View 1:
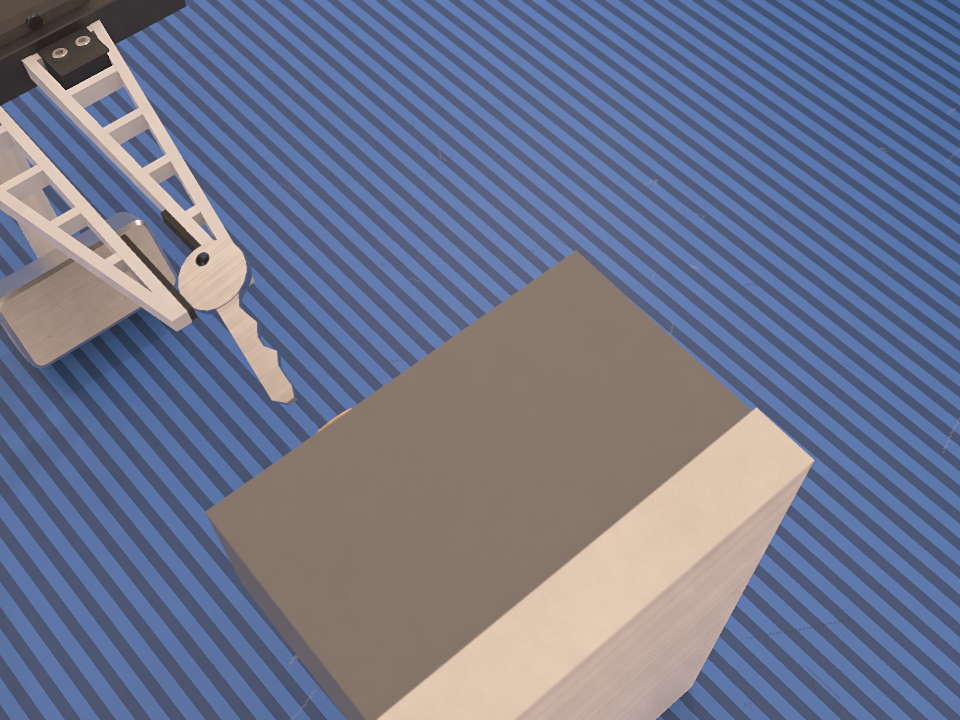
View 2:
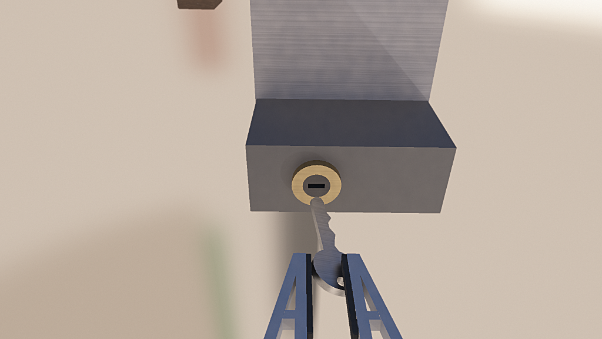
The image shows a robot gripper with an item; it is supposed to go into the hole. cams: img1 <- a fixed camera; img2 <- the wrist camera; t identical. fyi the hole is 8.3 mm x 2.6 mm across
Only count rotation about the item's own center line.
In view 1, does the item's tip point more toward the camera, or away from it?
Toward
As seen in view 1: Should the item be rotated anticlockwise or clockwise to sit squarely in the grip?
Clockwise
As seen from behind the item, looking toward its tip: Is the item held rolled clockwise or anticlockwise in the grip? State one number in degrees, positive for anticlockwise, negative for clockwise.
-20
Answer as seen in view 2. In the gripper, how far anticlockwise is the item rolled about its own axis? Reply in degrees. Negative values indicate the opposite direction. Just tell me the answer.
-20
